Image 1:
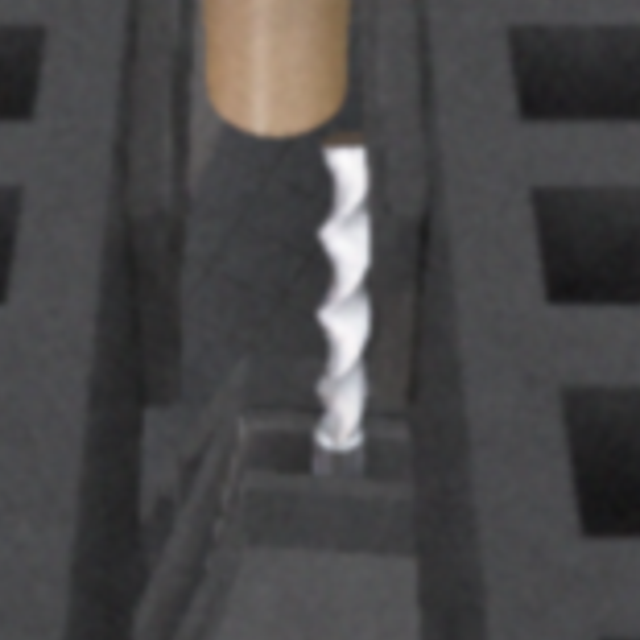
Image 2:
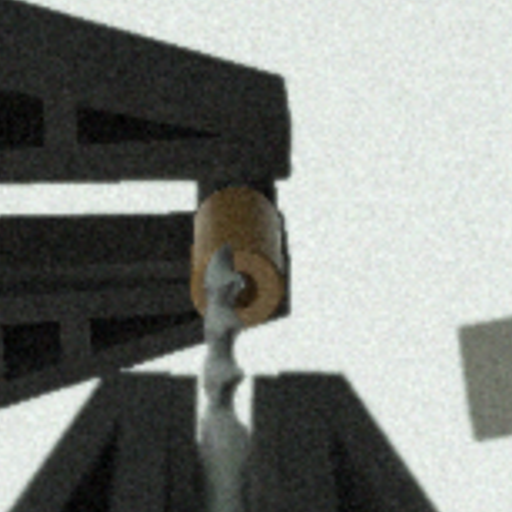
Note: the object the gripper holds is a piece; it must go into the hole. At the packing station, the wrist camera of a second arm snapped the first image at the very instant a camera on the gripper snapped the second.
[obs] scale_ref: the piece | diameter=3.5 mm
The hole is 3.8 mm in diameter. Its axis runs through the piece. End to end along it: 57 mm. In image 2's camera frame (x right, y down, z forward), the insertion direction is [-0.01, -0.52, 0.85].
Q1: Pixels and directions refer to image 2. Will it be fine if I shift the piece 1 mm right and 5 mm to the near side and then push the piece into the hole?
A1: No. That move goes the wrong way. Move the piece 1 mm right and 5 mm to the far side. Then push it straight in.
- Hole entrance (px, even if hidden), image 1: (276, 86)
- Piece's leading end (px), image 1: (349, 141)
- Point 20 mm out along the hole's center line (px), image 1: (276, 286)
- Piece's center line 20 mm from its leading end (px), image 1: (342, 333)
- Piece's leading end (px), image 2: (224, 261)
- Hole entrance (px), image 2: (237, 290)
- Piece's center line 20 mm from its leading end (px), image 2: (224, 363)
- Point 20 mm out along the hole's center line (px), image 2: (239, 392)
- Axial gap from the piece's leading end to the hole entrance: 4 mm
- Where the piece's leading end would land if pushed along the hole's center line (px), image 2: (225, 244)
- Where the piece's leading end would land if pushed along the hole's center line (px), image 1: (350, 100)
